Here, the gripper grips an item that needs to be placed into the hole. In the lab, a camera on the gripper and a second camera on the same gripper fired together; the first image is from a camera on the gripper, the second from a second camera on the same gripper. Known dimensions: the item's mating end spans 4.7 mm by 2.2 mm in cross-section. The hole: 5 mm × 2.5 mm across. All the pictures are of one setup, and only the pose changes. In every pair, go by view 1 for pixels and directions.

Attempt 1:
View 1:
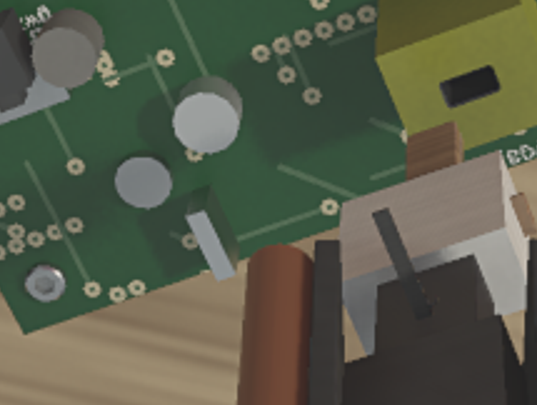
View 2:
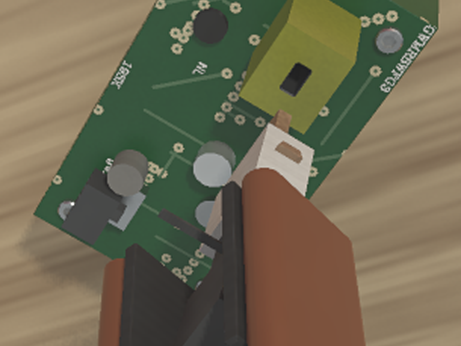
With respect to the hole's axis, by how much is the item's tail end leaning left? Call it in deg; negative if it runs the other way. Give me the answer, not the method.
0

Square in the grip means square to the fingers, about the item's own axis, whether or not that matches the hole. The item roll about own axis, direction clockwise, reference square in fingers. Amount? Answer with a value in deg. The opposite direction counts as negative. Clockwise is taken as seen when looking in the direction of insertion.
-20

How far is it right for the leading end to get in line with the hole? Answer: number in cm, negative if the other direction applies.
0.33

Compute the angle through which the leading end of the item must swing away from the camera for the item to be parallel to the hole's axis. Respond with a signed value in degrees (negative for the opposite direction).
0
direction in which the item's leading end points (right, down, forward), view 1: [0.05, -0.47, 0.88]
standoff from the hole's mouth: 0.81 cm

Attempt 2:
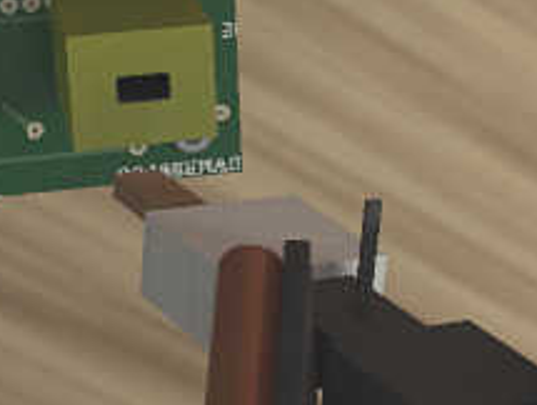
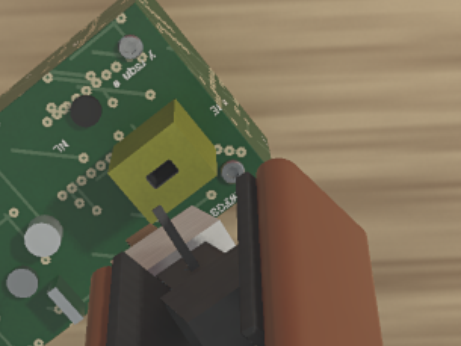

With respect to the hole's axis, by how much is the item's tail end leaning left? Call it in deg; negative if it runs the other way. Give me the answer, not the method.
-17

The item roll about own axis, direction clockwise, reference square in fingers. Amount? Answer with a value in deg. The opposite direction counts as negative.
8

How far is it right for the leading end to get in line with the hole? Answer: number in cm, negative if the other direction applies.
0.40

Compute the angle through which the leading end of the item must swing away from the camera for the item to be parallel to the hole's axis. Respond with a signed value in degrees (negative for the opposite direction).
6
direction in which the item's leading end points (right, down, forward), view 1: [-0.52, -0.37, 0.77]
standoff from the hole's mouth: 2.24 cm

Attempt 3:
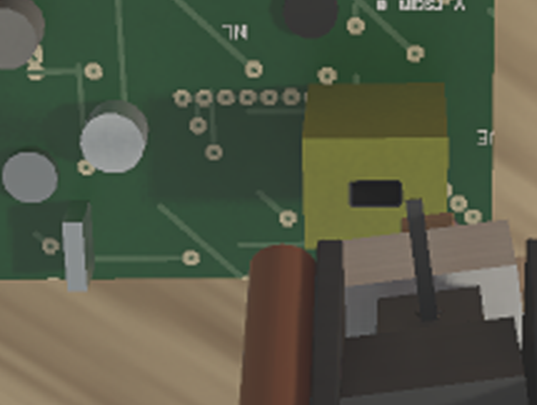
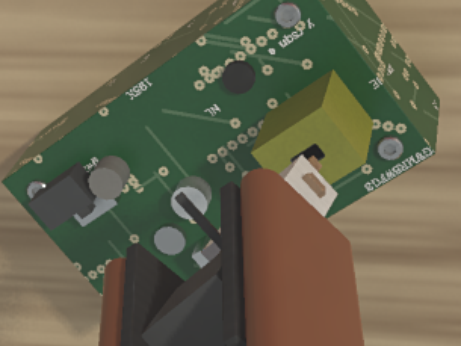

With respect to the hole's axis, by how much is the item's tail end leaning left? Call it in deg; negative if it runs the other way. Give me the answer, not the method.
0

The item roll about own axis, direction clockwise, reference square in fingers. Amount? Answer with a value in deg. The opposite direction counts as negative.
-7

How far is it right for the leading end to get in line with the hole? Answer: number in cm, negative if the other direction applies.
-0.50

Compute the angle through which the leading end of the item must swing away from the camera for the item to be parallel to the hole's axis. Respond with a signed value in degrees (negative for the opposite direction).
-8
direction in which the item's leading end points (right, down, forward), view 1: [0.04, -0.28, 0.96]
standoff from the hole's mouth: 1.61 cm

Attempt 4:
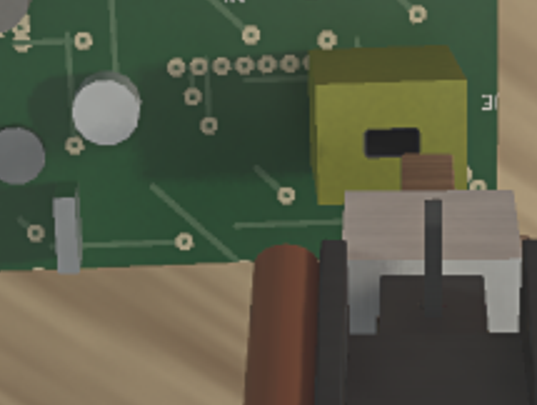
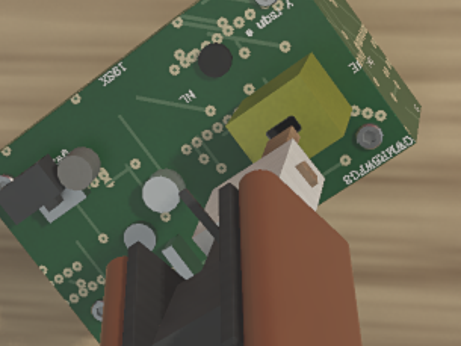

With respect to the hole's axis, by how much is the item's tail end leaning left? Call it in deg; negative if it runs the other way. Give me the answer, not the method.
5

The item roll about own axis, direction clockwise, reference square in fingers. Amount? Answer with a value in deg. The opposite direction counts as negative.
0

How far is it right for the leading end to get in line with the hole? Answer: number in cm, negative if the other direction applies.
-0.23

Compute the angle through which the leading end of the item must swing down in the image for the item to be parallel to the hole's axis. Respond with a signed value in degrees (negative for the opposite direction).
6
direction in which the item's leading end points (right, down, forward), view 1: [0.03, -0.41, 0.91]
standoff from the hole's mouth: 1.03 cm

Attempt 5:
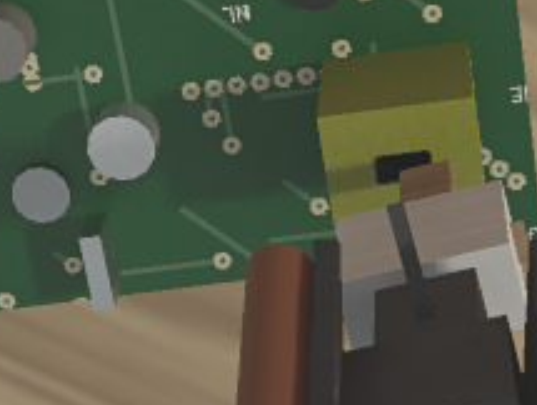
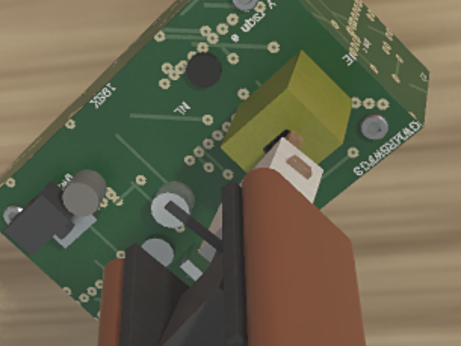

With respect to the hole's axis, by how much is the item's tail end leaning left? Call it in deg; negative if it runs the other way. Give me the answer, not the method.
0

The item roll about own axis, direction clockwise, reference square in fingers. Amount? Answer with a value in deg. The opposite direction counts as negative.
-14

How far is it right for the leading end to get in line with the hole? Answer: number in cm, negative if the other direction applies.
-0.22

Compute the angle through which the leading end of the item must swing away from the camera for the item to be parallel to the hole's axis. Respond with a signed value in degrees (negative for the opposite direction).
-2
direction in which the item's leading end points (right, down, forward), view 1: [0.04, -0.39, 0.92]
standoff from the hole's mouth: 0.24 cm

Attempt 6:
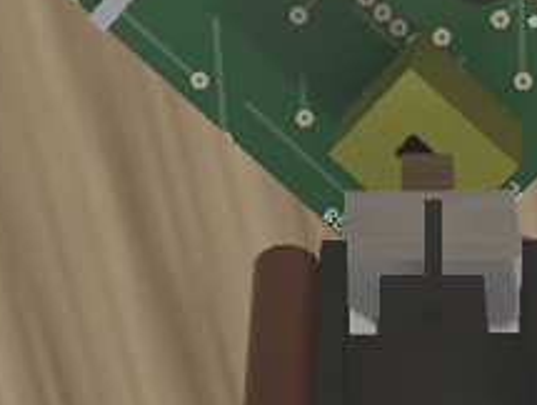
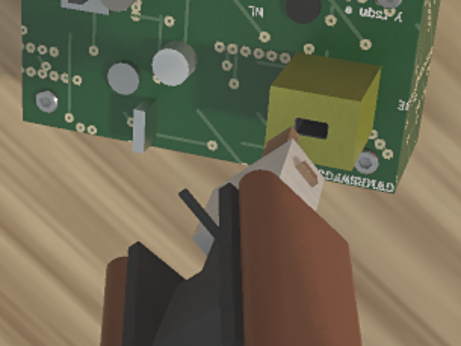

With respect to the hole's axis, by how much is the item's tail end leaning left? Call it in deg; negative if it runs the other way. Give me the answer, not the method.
-6

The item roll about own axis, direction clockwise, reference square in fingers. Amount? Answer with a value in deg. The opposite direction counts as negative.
0

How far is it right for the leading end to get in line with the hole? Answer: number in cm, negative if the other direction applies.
-0.04

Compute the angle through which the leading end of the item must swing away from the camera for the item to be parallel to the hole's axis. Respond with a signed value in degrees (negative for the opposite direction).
4
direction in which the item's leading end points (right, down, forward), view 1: [0.03, -0.41, 0.91]
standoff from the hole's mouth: 1.24 cm
